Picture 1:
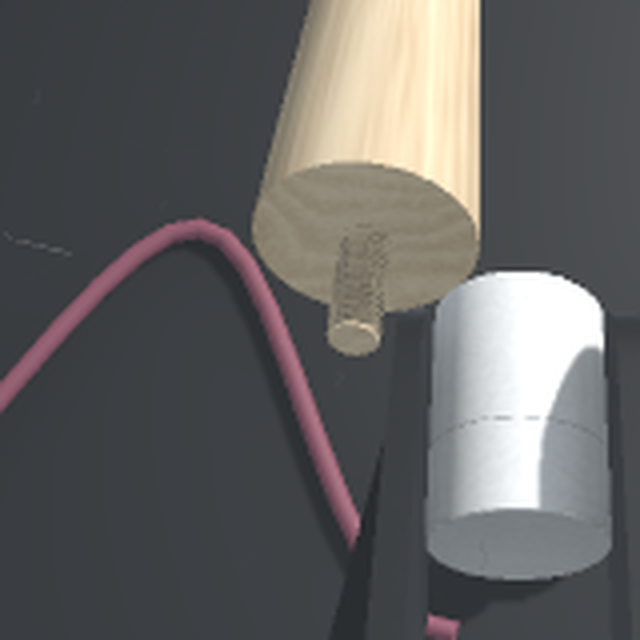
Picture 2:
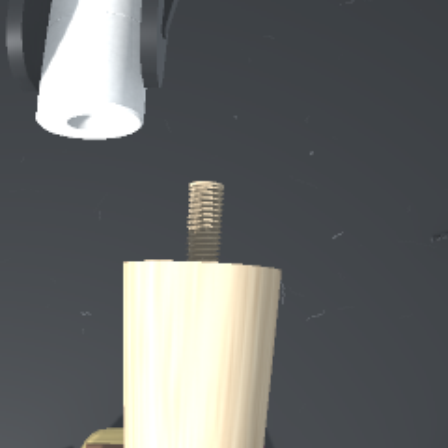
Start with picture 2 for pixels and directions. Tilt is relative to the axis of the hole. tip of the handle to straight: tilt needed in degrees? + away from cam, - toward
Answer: +4°

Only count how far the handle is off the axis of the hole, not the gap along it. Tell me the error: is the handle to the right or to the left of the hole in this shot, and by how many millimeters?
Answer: To the right, 19.2 millimeters

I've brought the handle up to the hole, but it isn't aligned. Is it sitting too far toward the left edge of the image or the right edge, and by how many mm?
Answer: The right edge, 19.2 mm

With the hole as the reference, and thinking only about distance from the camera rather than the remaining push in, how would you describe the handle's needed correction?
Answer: Closer to the camera

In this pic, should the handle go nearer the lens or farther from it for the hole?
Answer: Nearer
